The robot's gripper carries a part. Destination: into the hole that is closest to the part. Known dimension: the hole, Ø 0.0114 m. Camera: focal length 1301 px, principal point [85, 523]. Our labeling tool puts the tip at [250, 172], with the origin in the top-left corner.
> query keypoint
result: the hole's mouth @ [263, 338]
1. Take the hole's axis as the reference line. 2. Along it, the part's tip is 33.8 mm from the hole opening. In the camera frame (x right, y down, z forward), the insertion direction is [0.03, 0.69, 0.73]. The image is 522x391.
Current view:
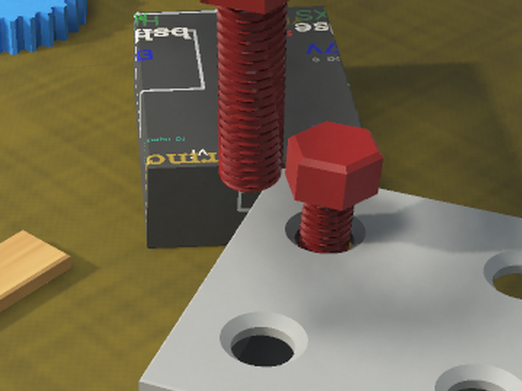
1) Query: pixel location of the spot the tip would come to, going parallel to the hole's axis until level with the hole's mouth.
[238, 343]
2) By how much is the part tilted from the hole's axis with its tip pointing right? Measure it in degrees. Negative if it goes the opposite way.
3
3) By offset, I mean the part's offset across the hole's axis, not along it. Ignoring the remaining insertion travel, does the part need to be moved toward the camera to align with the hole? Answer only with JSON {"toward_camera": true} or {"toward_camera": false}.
{"toward_camera": false}
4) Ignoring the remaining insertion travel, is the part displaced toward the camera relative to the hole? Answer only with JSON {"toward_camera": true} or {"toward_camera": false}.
{"toward_camera": true}
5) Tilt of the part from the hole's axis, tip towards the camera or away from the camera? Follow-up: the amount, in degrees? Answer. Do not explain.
away, 9°
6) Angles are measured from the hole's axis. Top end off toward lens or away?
toward
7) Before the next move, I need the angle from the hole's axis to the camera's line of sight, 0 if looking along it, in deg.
52°
